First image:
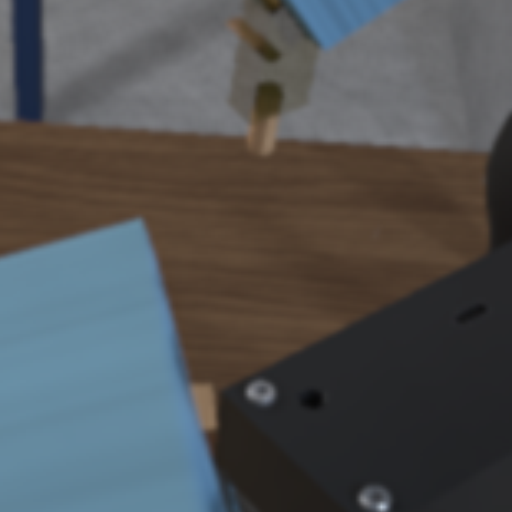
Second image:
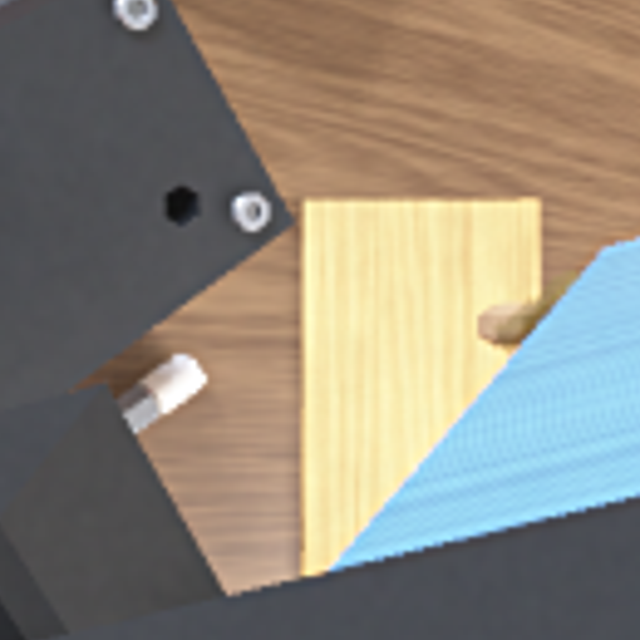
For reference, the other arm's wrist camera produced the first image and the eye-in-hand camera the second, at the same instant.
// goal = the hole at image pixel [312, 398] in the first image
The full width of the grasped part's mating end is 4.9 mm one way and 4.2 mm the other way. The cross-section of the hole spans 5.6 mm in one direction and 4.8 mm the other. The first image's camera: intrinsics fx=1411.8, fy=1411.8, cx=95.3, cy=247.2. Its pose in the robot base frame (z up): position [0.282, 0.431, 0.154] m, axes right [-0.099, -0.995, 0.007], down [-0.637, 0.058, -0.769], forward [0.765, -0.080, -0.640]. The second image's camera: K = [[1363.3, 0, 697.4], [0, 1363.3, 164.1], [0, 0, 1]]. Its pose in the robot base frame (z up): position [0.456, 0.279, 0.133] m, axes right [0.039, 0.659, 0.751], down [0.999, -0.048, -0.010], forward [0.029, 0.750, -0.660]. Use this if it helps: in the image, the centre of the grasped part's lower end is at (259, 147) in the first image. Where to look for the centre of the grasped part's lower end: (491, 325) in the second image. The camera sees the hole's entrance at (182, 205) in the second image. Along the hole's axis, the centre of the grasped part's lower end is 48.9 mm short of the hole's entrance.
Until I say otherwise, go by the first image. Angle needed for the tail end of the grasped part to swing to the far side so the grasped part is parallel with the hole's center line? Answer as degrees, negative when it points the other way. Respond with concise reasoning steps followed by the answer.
If it were straight, the grasped part would be seen about 55° from end-on
It's seen about 52° from end-on
Its tail end leans 55 - 52 = 3° to the near side, so its tip points to the far side
Answer: 3
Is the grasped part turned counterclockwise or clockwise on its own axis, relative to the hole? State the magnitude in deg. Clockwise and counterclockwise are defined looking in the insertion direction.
Can't tell exactly from this view: somewhere between 17° clockwise and 14° counterclockwise. I'd look again from closer, or from another side.
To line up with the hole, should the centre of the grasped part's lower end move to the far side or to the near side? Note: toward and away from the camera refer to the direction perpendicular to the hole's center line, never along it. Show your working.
The first image: tip at (259, 147), hole at (312, 398)
The second image: tip at (491, 325), hole at (182, 205)
Let g be the gap along the axis, d the offset away from the first image's camera, and s the offset to the right in the first image
s ≈ -14.9 mm
In the first image it looks 41.5 mm out along the axis: 0.71 g + 0.71 d + 0.03 s = 41.5
In the second image it looks 13.2 mm across the axis (down is positive): 0.98 d - 0.19 s = 13.2
Solving: g = 48.5 mm, d = 10.6 mm
Answer: Near side
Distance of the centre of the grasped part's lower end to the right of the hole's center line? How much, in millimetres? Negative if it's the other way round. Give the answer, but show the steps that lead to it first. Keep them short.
Tip at (259, 147), hole at (312, 398)
Gap along the axis ≈ 48.9 mm
Pushed straight in, it lands at (239, 350)
Its miss has a component of 78.0 px left
Scale that way ≈ 5.24 px/mm
Offset = 78.0 / 5.24 = 14.9 mm
Answer: -14.9
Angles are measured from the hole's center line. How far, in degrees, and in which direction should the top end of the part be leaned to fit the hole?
4° to the left
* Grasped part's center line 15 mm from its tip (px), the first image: (272, 78)
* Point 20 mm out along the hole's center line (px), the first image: (323, 321)
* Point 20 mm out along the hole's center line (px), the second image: (263, 207)
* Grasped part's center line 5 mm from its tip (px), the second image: (518, 325)
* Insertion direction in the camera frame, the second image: [-0.75, 0.01, 0.66]
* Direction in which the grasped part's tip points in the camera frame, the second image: [-0.71, 0.08, 0.70]
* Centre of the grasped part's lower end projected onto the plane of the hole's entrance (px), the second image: (264, 301)
